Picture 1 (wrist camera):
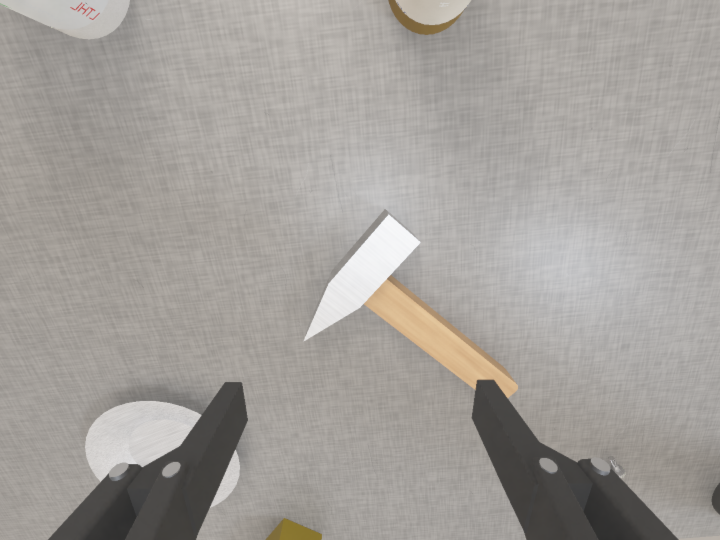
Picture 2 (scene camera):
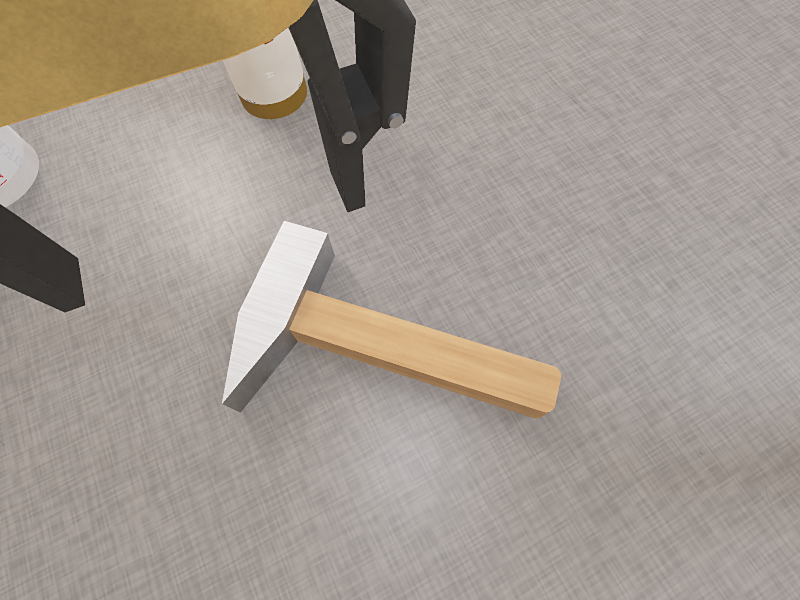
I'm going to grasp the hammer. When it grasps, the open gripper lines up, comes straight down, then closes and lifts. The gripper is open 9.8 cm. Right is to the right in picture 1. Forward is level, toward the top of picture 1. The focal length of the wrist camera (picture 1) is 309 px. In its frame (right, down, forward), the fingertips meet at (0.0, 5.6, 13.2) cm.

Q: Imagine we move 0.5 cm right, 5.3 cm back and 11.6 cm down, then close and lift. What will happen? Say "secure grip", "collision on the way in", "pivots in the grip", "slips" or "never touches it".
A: collision on the way in

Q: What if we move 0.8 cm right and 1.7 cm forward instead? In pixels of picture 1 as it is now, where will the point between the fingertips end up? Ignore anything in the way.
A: (379, 366)

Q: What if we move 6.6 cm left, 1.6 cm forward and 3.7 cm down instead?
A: (233, 325)

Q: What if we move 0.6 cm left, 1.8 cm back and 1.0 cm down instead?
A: (347, 415)

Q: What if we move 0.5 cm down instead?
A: (359, 393)

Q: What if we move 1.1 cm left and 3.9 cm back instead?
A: (336, 468)

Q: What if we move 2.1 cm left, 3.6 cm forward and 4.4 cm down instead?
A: (319, 284)

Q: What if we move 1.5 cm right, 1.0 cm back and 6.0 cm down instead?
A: (383, 344)

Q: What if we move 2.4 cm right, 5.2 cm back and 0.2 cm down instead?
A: (408, 484)
